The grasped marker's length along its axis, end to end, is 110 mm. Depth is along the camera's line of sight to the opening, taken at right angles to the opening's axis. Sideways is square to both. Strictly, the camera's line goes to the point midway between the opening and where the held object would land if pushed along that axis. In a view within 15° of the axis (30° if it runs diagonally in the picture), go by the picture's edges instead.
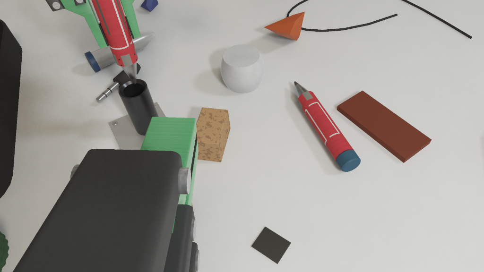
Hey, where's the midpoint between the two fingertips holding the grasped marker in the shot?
[120, 41]
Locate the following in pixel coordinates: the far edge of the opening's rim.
[130, 82]
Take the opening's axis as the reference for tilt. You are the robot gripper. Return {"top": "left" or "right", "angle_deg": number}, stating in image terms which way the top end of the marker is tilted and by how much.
{"top": "right", "angle_deg": 1.7}
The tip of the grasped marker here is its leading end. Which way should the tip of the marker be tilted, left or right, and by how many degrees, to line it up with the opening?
Right, 1.7 degrees
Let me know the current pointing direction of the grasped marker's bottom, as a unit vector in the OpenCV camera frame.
[0.03, 0.63, 0.78]
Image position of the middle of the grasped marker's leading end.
[135, 83]
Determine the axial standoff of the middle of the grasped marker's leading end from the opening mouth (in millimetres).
5
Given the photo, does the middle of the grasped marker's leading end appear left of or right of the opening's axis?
right
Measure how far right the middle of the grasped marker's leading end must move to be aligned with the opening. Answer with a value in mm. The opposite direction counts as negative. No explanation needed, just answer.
-4
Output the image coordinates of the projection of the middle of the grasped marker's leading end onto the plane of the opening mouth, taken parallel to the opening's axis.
[137, 87]
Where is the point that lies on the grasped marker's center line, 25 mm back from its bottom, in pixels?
[126, 59]
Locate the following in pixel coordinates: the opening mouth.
[132, 88]
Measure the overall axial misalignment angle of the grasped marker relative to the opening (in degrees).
2.0
